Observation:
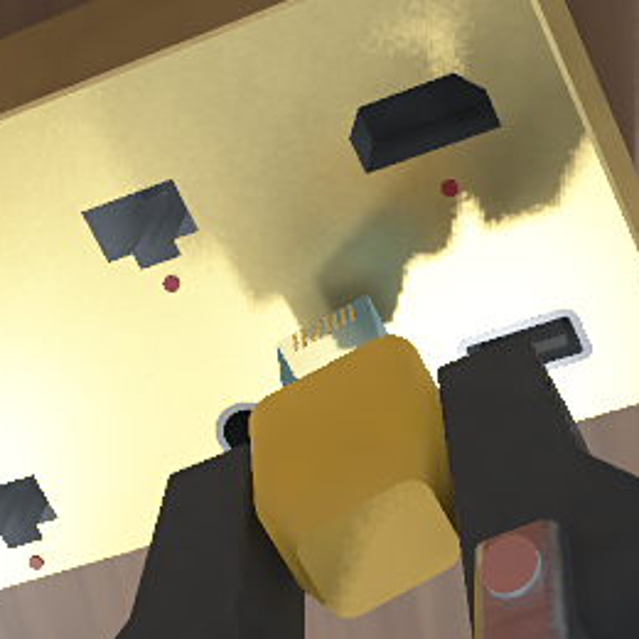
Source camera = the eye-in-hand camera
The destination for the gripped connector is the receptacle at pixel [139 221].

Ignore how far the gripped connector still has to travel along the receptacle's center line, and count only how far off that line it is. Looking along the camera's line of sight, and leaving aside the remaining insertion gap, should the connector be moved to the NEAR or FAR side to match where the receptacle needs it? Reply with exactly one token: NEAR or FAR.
NEAR

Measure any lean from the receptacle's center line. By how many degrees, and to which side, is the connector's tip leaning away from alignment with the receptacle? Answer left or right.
11.0 degrees, left

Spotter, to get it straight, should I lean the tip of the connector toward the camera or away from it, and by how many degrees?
Toward the camera, 9.3°

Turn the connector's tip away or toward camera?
toward

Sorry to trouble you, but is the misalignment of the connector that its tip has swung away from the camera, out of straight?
Yes

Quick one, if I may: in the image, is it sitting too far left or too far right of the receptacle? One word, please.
right

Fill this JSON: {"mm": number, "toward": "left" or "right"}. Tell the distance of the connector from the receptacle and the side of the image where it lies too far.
{"mm": 25.6, "toward": "right"}

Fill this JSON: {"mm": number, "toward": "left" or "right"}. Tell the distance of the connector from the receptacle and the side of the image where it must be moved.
{"mm": 25.6, "toward": "left"}
